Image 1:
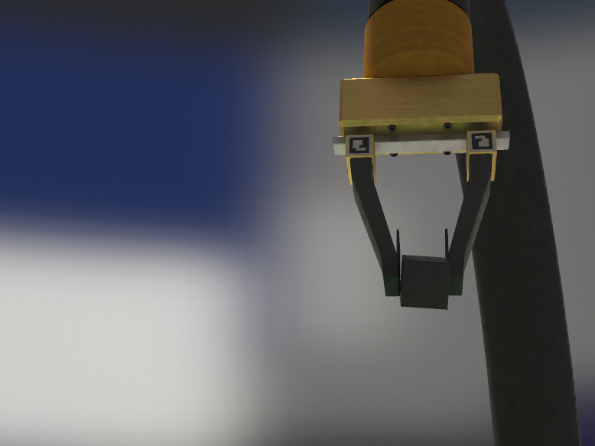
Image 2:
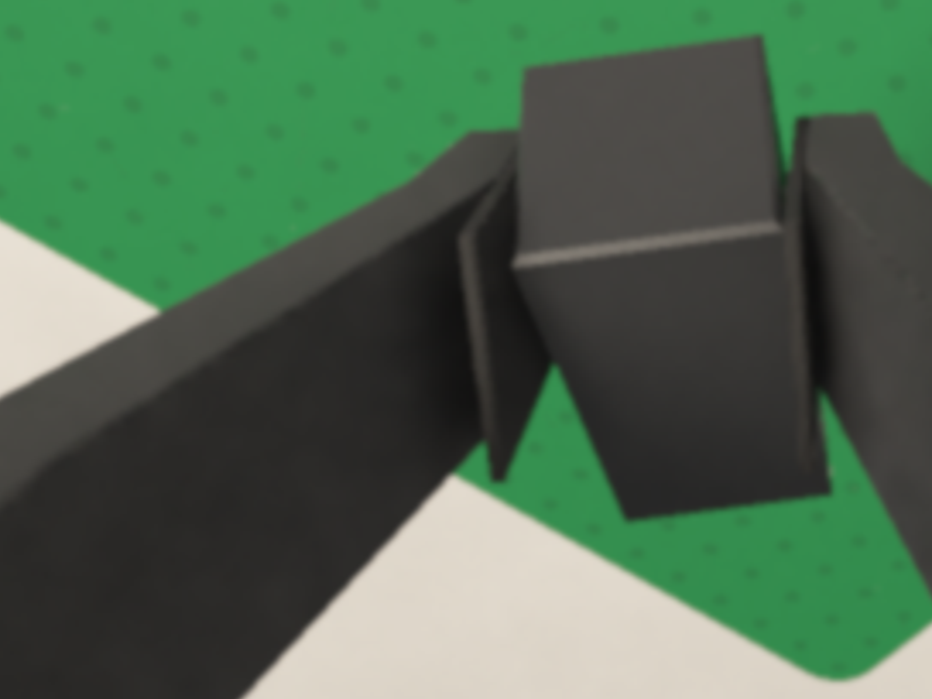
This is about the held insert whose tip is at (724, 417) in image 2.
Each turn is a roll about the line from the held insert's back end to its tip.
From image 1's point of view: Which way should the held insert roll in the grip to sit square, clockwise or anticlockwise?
Anticlockwise
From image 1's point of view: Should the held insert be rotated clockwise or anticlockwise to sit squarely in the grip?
Anticlockwise
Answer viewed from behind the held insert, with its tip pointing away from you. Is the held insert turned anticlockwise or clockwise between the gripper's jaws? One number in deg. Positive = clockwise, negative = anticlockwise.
-5
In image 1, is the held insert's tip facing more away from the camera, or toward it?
Toward
